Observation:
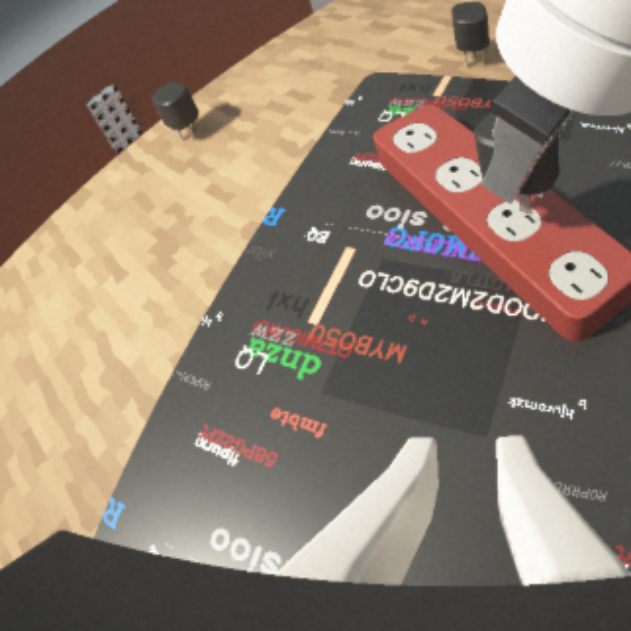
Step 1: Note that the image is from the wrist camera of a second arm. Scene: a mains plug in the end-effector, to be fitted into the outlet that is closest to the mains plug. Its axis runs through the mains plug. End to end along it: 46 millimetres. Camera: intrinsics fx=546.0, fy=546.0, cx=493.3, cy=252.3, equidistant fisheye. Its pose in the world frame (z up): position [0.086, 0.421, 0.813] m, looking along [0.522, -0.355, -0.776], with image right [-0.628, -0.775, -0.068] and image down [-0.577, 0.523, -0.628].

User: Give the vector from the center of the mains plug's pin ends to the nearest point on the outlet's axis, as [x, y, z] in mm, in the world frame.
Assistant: [1.1, 5.2, 0.0]
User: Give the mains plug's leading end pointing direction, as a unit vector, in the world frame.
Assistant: [-0.03, -0.04, -1.00]
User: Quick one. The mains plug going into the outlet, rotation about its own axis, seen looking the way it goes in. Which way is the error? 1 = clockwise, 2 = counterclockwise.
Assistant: 2
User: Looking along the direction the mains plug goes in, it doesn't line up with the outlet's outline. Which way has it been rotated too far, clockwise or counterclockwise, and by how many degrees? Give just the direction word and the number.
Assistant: counterclockwise 21
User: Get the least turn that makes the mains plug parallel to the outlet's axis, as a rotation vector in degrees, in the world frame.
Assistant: [2, -1, 0]
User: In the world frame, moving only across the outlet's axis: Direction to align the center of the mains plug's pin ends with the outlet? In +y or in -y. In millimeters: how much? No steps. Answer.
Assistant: +y, 5 mm
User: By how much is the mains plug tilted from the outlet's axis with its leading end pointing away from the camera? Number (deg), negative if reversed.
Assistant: 0
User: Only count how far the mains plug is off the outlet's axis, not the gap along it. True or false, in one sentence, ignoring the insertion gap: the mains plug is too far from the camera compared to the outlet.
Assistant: True, it is too far from the camera.
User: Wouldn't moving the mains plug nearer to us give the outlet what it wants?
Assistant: Yes
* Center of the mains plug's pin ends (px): (522, 201)
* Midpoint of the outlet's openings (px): (514, 219)
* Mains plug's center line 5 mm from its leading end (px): (522, 194)
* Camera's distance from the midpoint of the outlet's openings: 27.9 cm
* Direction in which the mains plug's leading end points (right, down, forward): [0.11, 0.62, 0.77]
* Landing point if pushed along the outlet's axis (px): (523, 215)
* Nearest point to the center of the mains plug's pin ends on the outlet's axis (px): (513, 205)
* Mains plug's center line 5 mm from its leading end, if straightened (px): (522, 194)
